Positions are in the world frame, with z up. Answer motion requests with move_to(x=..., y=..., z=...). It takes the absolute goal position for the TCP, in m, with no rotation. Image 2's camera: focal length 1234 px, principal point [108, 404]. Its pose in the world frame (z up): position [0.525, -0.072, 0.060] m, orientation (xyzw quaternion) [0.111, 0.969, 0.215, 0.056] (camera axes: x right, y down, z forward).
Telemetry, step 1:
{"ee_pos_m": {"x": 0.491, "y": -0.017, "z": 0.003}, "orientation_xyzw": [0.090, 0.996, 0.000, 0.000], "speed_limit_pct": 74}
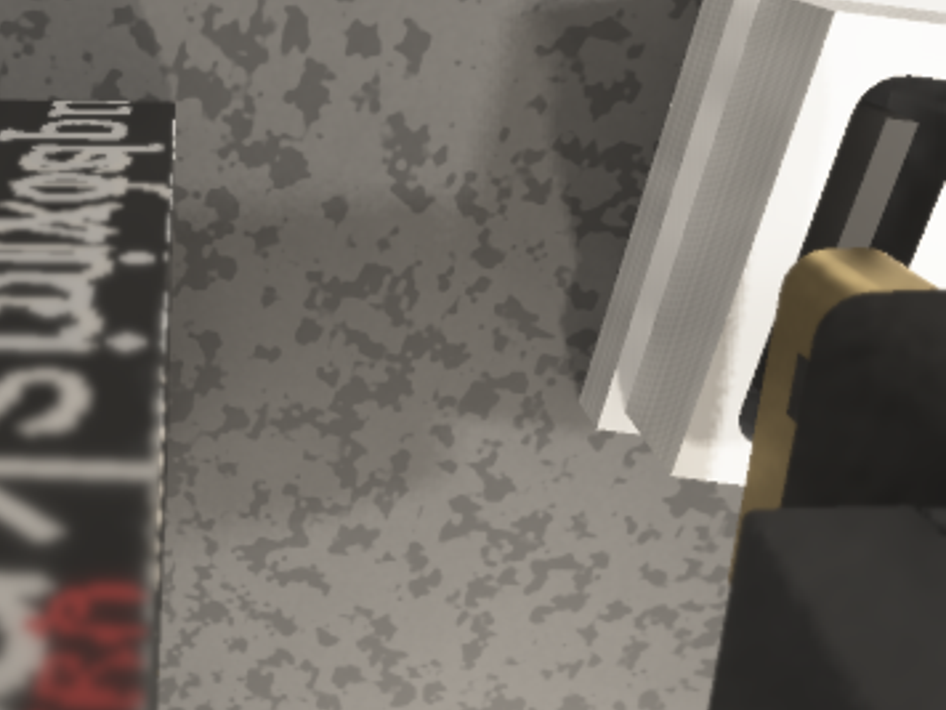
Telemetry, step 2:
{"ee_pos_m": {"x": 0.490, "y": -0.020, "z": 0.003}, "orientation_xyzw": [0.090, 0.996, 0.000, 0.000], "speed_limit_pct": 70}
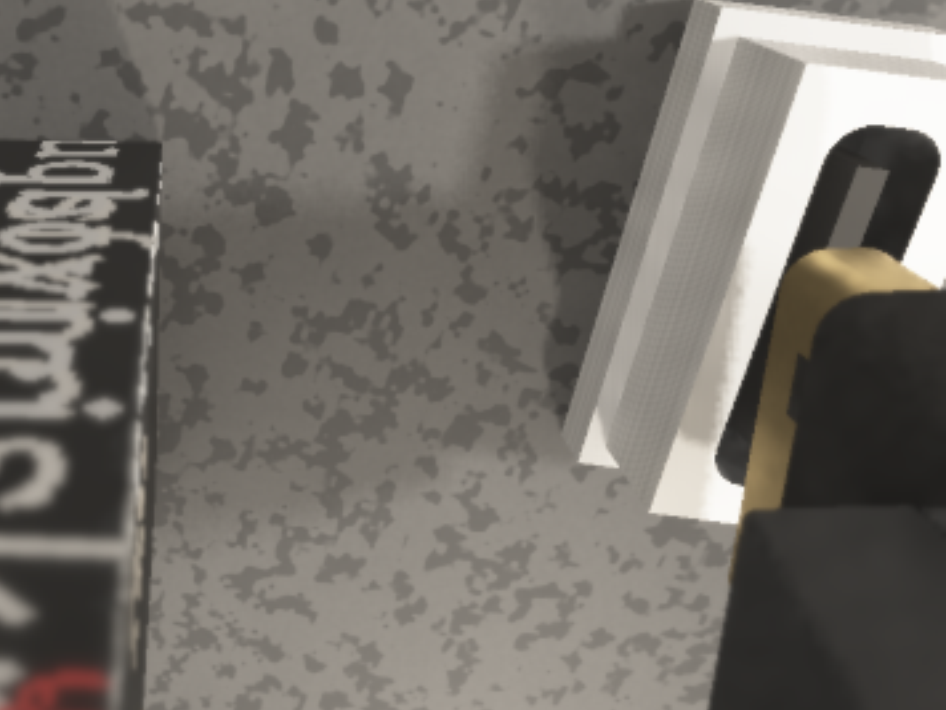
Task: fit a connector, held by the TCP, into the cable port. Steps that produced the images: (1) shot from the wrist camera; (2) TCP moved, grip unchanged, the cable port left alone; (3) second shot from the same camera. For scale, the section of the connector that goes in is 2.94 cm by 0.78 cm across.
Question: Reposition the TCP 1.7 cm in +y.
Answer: move_to(x=0.490, y=-0.003, z=0.003)

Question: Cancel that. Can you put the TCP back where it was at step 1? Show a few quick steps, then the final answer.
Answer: Now at {"x": 0.490, "y": -0.020, "z": 0.003}
Move by {"x": 0.001, "y": 0.003, "z": 0.000}
x: 0.490 + 0.001 = 0.491
y: -0.020 + 0.003 = -0.017
z: 0.003 + 0.000 = 0.003
=> move_to(x=0.491, y=-0.017, z=0.003)
